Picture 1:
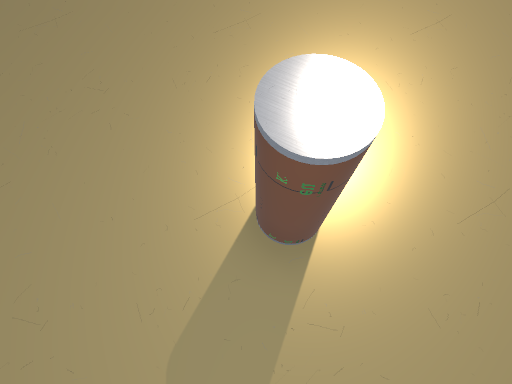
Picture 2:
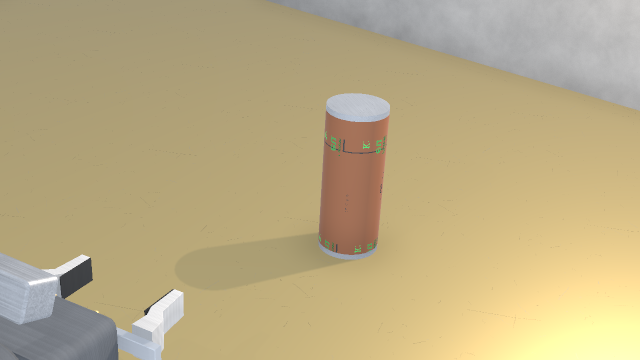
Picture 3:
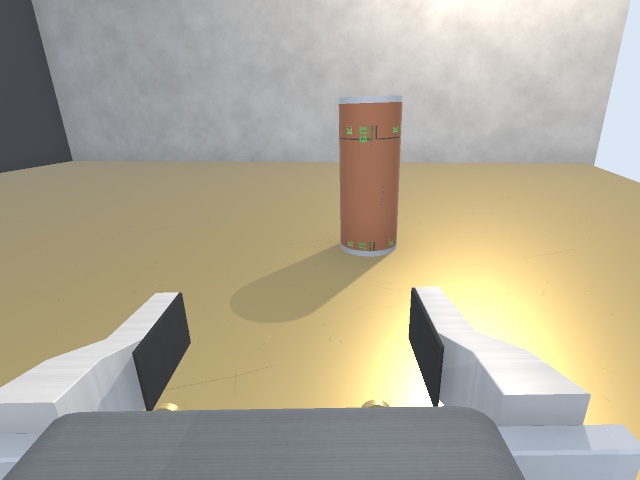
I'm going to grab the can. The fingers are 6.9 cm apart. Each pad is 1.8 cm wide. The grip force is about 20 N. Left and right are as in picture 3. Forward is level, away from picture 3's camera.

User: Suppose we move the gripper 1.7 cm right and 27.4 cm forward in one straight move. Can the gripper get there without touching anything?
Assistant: No.

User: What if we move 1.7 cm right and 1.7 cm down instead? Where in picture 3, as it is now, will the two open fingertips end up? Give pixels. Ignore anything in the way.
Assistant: [247, 361] and [460, 357]

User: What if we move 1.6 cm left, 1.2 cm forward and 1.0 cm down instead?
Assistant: [156, 326] and [353, 322]

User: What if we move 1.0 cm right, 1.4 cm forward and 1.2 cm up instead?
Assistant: [226, 265] and [433, 260]

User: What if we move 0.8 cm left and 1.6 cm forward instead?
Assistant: [178, 294] and [375, 290]

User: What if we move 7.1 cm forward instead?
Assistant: [235, 240] and [376, 236]

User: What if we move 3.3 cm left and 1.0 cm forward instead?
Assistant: [100, 304] and [304, 300]

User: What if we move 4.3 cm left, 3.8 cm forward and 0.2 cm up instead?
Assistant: [113, 266] and [281, 262]

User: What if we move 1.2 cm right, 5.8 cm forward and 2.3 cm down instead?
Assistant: [259, 293] and [403, 290]
